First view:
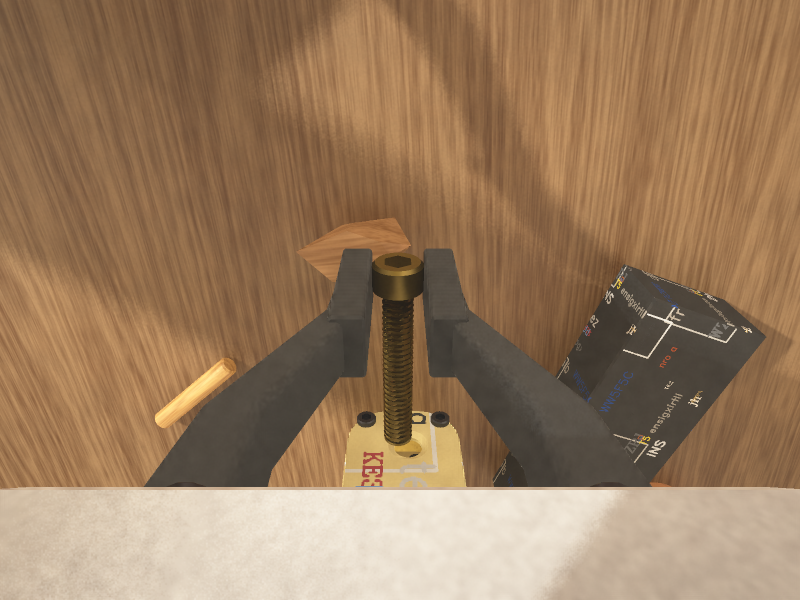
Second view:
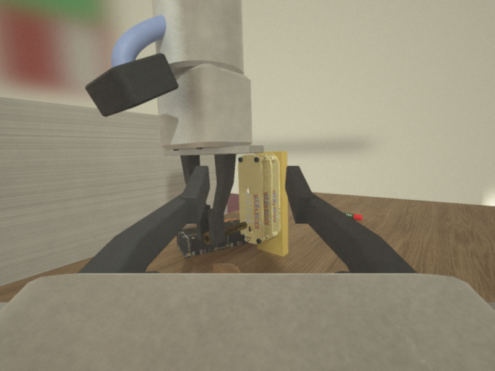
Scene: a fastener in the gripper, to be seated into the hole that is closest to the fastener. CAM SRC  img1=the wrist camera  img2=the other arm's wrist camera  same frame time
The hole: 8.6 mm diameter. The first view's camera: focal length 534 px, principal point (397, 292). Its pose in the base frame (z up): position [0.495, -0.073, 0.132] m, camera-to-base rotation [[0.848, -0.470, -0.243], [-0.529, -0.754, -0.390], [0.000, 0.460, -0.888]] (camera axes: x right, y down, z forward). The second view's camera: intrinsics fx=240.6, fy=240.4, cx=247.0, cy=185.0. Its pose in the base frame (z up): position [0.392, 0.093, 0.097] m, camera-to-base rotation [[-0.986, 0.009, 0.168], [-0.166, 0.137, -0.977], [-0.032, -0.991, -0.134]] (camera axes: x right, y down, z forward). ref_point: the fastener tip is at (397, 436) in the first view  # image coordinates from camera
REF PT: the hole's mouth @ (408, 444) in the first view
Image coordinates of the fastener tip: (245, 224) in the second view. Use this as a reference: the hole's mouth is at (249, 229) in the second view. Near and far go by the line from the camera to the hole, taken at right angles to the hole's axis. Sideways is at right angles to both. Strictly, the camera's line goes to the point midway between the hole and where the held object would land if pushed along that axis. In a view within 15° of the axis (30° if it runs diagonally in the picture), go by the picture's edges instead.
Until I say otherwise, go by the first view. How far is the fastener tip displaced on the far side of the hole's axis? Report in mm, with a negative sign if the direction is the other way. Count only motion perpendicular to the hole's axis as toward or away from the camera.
-9.3

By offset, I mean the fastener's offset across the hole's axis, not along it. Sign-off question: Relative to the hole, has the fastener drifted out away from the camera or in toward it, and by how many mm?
In toward the camera, 9.3 mm

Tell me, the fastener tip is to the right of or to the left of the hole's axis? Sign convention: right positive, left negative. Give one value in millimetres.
-3.0

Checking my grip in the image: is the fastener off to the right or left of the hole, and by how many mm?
Left, 3.0 mm
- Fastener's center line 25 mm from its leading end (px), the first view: (397, 363)
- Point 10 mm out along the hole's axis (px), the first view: (408, 418)
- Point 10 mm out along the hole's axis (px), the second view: (244, 232)
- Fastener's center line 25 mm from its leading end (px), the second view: (228, 230)
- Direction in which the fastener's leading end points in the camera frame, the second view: [0.66, -0.12, 0.74]
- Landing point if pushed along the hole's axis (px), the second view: (251, 222)
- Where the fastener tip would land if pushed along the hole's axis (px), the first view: (397, 467)

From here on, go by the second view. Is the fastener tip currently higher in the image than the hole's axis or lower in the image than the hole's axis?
Higher

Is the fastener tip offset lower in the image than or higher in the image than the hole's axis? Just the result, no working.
Higher
